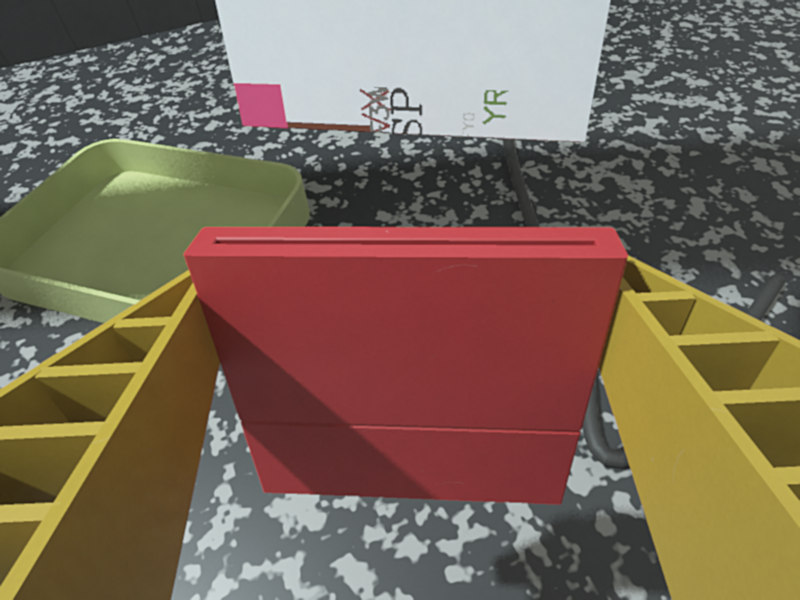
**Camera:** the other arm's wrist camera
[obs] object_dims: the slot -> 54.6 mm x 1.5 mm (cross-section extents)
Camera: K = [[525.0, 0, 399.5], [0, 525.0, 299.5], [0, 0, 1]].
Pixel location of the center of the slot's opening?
[400, 241]

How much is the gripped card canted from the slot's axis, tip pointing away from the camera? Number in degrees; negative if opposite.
0

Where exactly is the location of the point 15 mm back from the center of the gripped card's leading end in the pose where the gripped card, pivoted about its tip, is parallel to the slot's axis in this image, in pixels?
[399, 26]

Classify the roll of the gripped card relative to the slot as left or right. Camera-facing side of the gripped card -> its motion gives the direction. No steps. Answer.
left

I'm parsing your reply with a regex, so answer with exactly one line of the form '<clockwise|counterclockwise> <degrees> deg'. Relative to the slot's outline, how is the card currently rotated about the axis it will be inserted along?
clockwise 9 deg

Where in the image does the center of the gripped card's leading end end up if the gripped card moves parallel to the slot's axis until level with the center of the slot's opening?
[404, 191]

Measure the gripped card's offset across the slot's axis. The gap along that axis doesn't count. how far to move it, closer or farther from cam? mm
closer, 15.9 mm

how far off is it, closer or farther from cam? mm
farther, 15.9 mm

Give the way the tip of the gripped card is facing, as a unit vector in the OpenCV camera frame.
[0.04, 0.79, 0.61]

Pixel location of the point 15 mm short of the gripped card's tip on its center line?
[399, 26]

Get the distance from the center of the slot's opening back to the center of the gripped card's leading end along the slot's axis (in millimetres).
9.9 mm

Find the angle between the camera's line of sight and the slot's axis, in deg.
59 degrees

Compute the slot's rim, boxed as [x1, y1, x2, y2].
[219, 238, 591, 244]

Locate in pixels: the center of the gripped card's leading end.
[403, 133]
